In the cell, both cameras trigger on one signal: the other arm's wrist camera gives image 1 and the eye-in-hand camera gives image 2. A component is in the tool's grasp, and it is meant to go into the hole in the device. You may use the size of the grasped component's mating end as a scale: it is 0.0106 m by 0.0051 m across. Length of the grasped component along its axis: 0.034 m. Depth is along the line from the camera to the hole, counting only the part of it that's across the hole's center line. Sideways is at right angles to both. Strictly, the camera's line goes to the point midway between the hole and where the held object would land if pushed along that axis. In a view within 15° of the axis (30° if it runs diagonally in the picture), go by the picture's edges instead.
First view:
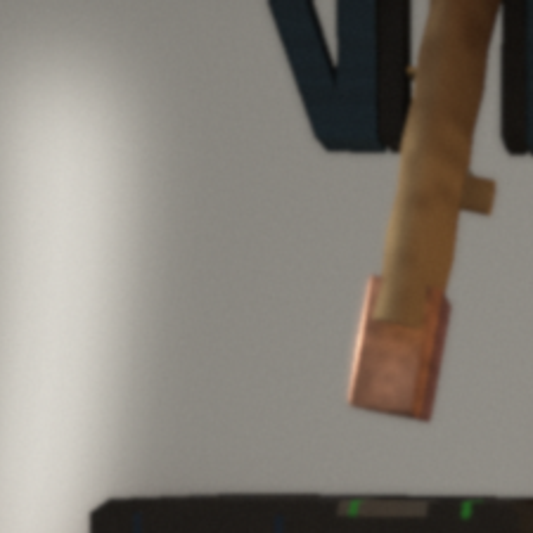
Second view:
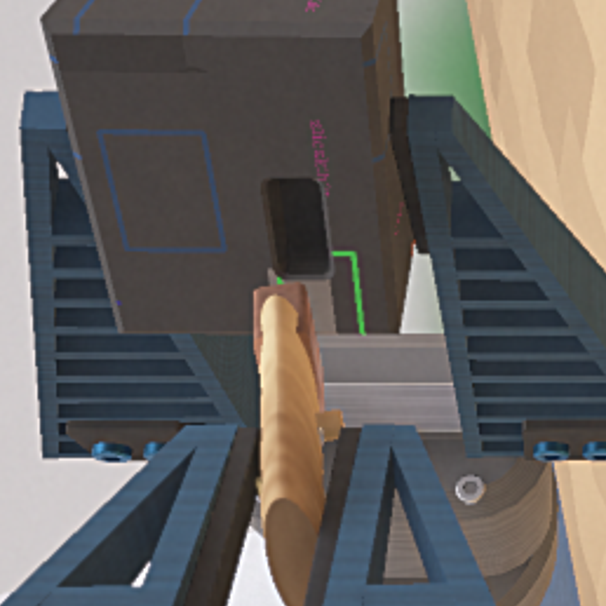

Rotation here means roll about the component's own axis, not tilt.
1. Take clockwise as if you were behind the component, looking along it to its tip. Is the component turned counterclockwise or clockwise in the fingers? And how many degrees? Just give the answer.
3° counterclockwise

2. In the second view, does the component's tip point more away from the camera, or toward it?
away
